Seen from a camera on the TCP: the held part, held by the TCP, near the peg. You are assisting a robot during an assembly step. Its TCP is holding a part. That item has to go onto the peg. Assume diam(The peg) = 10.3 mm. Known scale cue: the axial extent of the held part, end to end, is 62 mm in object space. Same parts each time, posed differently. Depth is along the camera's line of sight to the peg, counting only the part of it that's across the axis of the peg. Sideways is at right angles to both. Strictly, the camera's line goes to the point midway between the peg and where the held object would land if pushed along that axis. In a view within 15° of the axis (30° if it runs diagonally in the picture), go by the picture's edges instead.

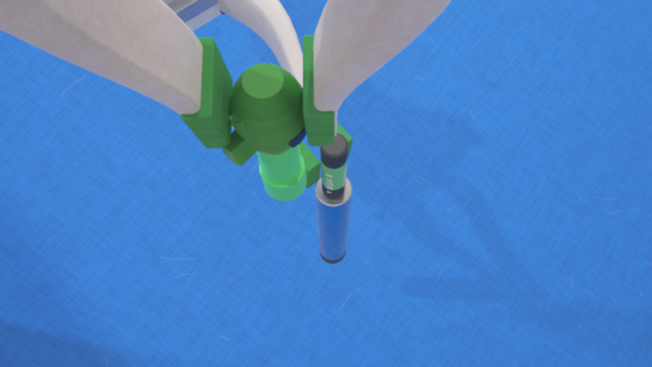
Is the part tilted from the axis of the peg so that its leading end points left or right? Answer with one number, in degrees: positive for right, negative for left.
0
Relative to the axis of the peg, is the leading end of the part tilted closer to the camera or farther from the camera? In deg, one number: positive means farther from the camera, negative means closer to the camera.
0
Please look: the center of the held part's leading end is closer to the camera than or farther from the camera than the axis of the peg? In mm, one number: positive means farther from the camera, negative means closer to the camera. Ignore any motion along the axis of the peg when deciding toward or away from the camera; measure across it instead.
-13
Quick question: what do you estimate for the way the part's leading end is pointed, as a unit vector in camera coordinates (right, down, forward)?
[0.00, 0.38, 0.93]

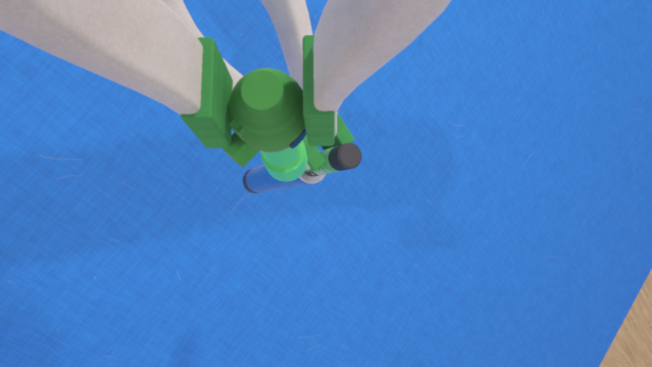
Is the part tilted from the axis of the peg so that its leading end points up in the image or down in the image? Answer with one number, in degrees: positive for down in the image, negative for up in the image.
16
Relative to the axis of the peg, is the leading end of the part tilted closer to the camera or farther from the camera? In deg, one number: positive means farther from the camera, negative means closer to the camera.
19
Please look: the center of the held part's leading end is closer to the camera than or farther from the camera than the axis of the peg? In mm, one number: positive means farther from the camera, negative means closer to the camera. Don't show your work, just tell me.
-27
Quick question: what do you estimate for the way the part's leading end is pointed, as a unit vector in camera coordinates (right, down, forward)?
[0.01, 0.22, 0.98]

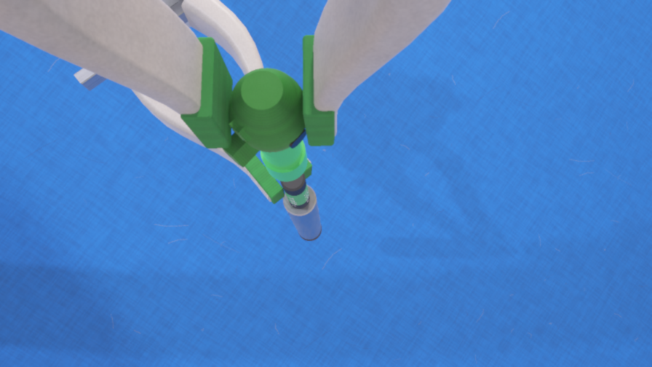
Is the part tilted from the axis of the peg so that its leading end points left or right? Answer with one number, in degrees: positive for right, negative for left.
0
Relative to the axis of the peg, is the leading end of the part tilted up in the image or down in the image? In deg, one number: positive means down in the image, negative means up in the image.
0
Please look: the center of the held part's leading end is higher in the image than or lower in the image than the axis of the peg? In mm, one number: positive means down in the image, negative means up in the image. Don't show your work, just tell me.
0
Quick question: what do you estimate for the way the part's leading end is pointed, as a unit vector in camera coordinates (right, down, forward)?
[0.01, 0.22, 0.98]

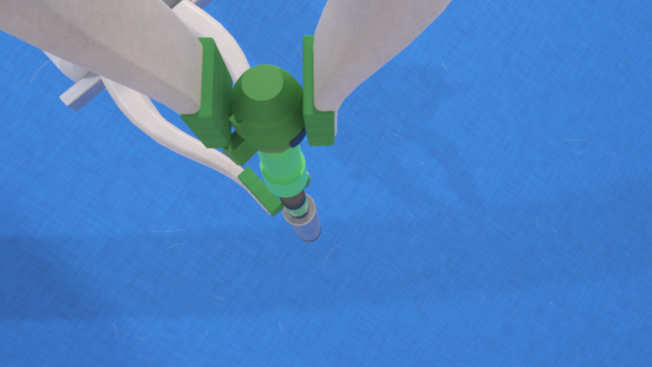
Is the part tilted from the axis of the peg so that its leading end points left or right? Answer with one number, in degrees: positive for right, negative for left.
0
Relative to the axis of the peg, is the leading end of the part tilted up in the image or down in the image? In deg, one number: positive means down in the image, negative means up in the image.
10
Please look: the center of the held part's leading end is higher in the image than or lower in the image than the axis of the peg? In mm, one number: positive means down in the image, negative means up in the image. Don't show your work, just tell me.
-2
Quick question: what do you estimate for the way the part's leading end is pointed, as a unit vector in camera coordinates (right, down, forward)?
[0.01, 0.34, 0.94]

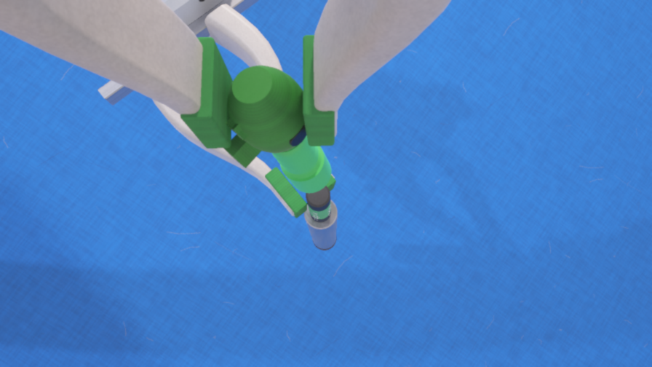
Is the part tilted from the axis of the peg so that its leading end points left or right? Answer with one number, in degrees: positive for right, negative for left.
10
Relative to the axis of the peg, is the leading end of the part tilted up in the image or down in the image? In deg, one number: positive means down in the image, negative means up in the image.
6
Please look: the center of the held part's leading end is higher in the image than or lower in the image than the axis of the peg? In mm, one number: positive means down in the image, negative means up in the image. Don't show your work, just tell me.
-2
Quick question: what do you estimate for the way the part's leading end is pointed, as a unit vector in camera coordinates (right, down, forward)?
[0.19, 0.31, 0.93]

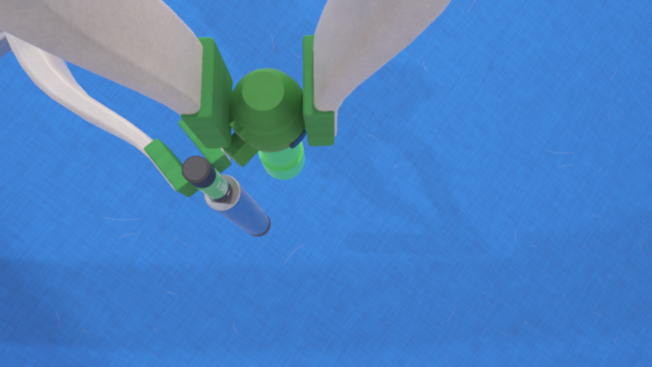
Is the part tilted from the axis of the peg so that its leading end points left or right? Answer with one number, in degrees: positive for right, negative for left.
-1
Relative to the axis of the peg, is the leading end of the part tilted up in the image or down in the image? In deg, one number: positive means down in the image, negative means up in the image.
0
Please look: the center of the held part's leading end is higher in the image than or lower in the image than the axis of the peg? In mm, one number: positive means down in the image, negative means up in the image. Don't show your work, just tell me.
-3
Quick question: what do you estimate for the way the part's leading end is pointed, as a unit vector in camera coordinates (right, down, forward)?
[-0.01, 0.21, 0.98]

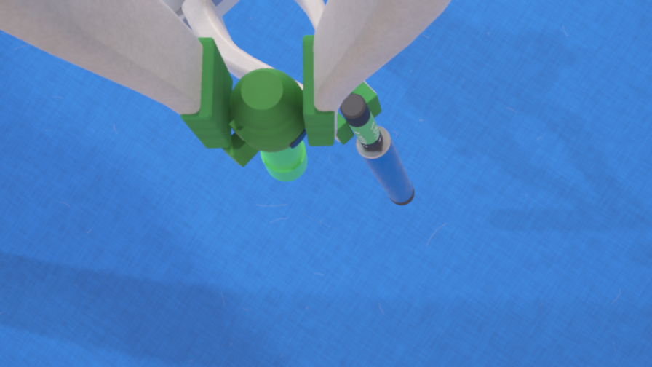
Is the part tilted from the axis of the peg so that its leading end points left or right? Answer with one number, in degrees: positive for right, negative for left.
-15
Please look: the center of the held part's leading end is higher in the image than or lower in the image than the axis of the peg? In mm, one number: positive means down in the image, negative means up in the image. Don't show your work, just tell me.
25
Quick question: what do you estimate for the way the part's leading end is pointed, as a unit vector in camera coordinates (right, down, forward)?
[0.01, 0.22, 0.98]

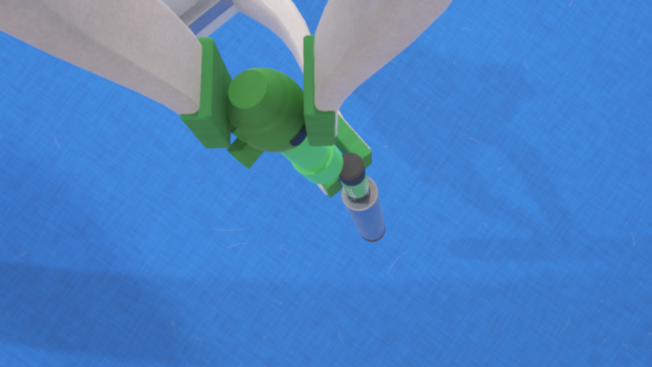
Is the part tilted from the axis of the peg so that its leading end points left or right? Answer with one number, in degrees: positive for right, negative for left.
7
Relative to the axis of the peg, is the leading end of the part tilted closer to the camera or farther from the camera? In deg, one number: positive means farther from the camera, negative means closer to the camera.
-4
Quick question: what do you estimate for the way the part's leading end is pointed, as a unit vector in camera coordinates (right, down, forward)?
[0.27, 0.24, 0.93]
